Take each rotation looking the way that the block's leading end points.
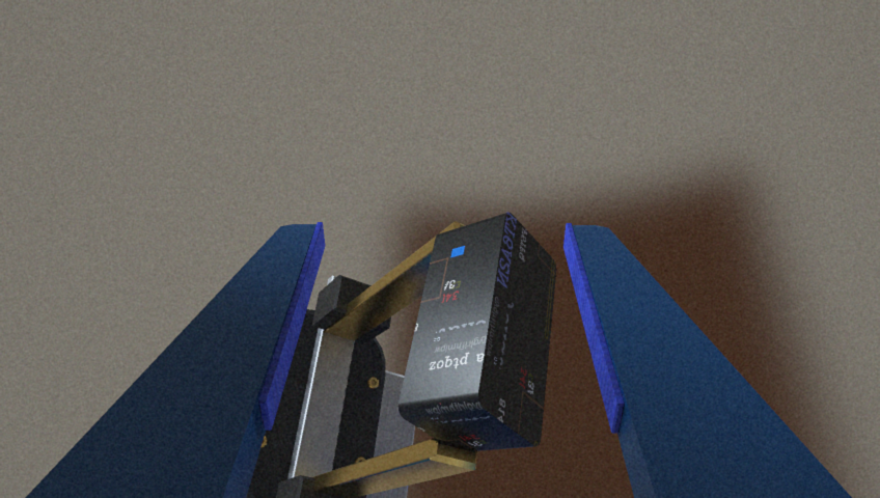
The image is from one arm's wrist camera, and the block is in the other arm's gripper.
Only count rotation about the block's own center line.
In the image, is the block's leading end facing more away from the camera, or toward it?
Toward

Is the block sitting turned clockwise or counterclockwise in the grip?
Counterclockwise

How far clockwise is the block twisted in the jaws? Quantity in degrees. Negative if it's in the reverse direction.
-7.0
